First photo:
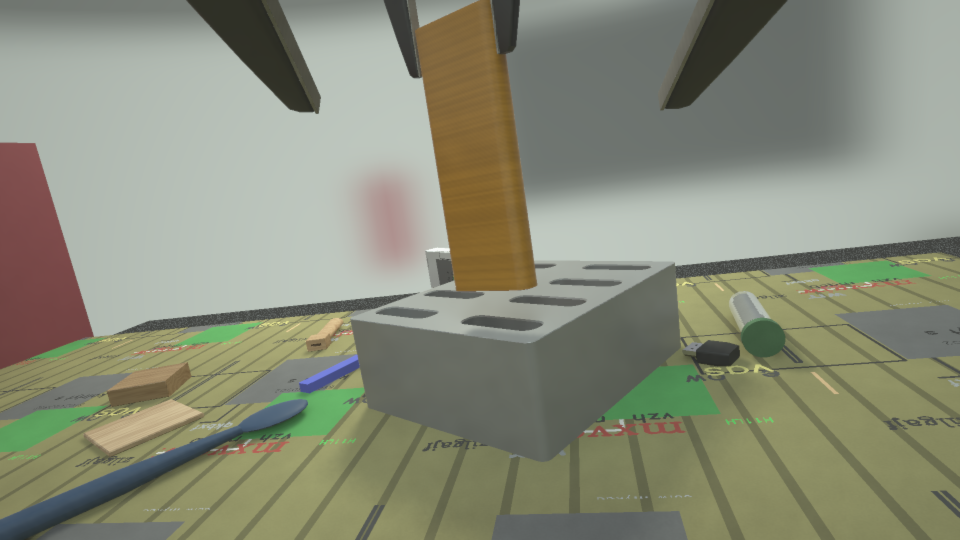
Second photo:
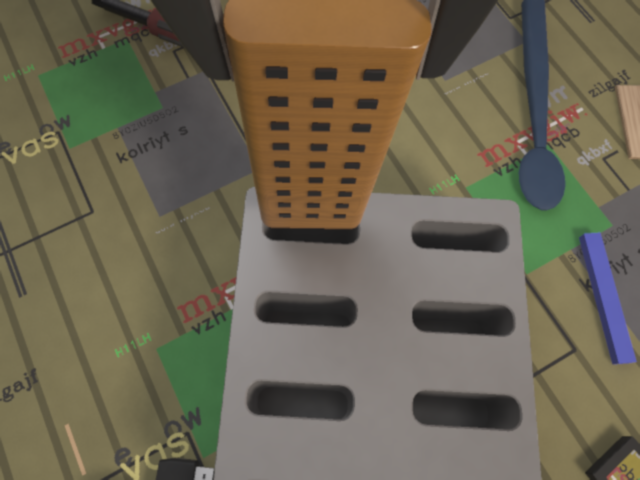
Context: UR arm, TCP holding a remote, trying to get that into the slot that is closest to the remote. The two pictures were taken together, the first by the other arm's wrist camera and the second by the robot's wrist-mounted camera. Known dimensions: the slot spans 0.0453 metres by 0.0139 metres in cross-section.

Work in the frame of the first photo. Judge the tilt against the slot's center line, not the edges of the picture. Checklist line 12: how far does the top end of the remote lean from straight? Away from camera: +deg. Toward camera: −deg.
3.6°
